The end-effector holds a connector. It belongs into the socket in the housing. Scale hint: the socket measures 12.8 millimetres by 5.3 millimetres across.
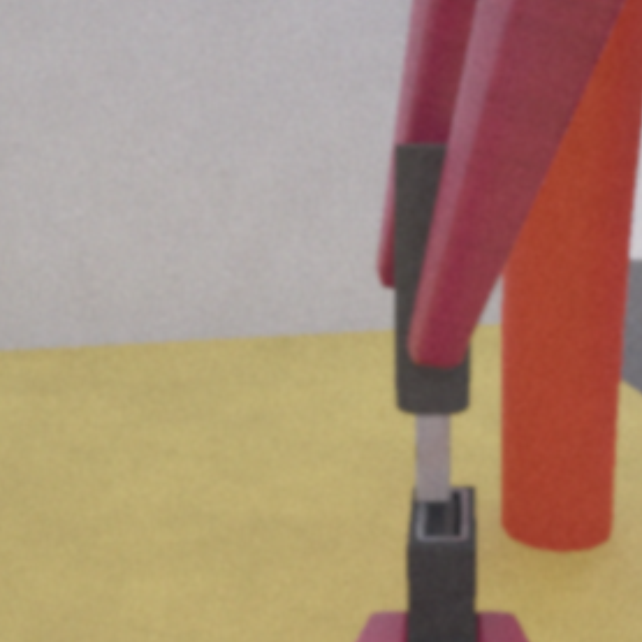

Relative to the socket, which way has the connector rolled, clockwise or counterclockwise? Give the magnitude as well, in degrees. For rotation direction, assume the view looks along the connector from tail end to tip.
3 degrees counterclockwise

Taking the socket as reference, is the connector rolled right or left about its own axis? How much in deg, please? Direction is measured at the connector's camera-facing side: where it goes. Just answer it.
3 degrees right

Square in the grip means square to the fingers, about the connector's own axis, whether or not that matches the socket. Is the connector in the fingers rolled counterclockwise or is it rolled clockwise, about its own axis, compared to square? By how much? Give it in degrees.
11 degrees clockwise

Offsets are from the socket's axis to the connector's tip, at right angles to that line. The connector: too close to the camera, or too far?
Too far

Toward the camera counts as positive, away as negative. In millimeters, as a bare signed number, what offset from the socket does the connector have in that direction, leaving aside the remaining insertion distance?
-5.7

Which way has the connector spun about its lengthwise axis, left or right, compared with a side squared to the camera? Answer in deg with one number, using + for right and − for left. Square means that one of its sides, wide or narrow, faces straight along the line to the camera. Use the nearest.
2

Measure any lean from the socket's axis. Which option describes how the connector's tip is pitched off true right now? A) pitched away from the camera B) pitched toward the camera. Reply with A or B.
B

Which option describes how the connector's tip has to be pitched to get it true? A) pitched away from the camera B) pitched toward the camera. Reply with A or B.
A

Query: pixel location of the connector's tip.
(431, 486)

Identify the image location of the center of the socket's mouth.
(442, 513)

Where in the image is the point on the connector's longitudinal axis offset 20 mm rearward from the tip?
(432, 342)

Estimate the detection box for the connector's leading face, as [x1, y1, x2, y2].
[414, 471, 450, 502]

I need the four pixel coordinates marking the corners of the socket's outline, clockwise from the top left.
(424, 489), (463, 490), (462, 538), (420, 538)

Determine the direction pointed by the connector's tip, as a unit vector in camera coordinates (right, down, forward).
[0.00, 0.98, 0.20]

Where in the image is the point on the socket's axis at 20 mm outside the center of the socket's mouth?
(442, 371)

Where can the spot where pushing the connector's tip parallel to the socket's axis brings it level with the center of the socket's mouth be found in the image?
(431, 492)
